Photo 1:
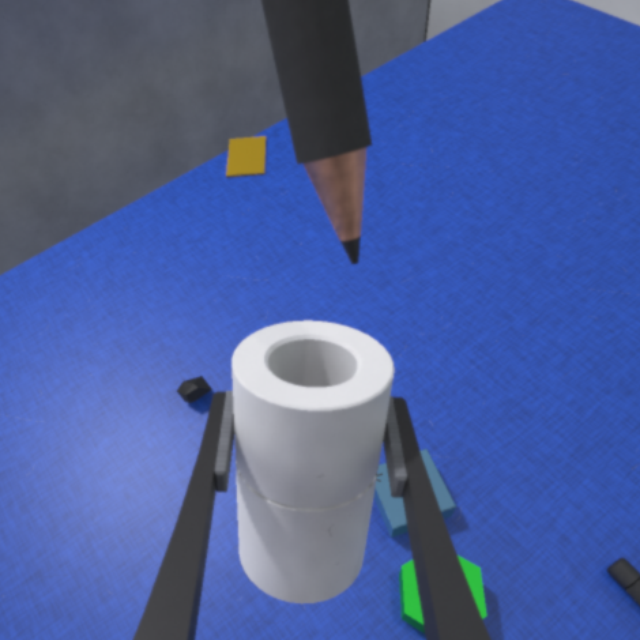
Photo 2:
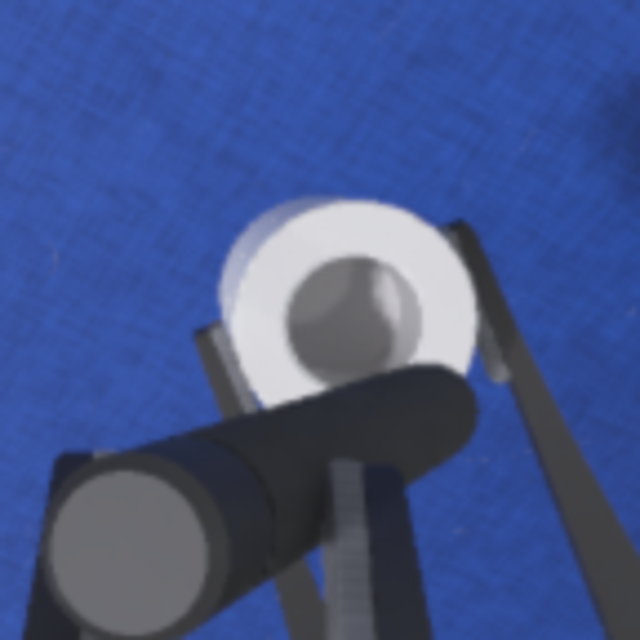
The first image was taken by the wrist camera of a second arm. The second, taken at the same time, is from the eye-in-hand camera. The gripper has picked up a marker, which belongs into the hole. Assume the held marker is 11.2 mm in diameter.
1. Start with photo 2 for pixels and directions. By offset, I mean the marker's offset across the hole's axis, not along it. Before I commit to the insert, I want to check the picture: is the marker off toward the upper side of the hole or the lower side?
It's off toward the lower side in the picture.

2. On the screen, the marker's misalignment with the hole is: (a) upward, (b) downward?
(b) downward

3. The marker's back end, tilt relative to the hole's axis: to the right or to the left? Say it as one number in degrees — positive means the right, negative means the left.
-18

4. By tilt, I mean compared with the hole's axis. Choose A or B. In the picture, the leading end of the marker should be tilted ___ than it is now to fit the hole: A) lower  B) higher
B
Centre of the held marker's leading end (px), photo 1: (355, 263)
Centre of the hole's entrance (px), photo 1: (312, 359)
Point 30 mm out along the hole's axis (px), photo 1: (322, 209)
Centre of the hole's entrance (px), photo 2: (355, 323)
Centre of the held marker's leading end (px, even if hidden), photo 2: (450, 401)
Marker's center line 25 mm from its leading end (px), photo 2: (414, 418)
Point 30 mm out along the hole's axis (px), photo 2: (383, 344)
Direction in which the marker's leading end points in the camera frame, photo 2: [0.31, -0.06, 0.95]
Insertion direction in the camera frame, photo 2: [0.01, -0.11, 0.99]
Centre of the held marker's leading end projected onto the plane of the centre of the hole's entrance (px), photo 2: (420, 378)
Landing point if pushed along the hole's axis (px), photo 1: (342, 389)

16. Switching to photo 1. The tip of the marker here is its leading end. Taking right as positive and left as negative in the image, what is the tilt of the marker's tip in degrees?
16°

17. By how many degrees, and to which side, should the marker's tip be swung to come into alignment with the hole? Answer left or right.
16 degrees, left
